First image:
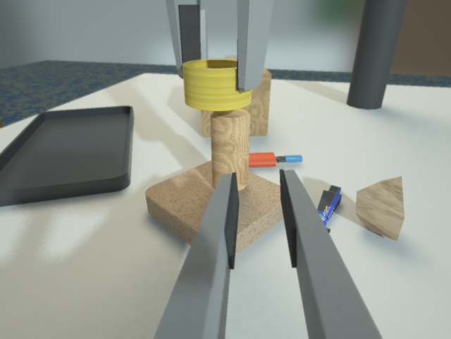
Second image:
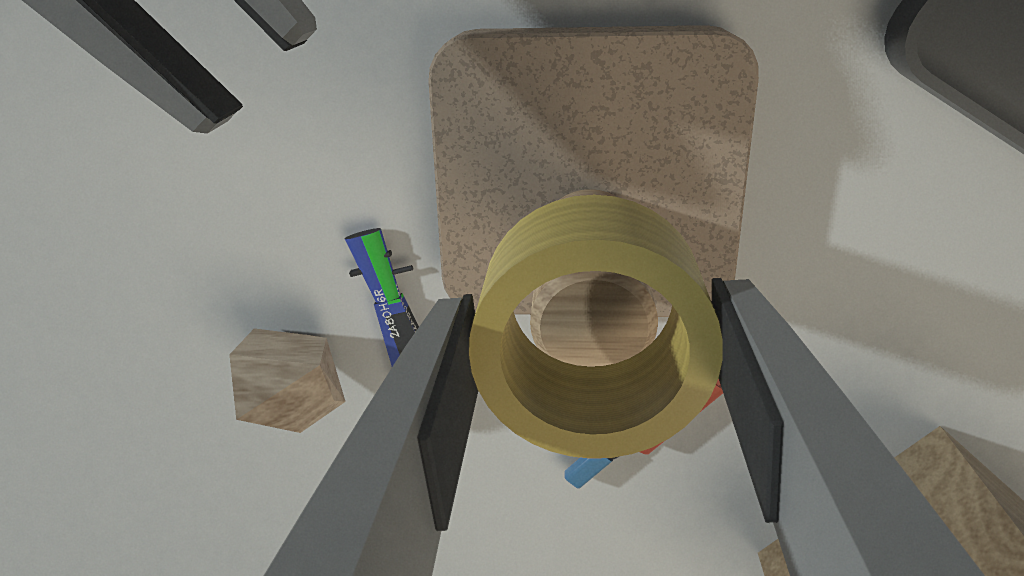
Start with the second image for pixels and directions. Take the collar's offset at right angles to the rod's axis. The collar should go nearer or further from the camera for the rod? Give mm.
Further, 11.1 mm.
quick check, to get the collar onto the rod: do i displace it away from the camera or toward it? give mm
away from the camera, 11.1 mm
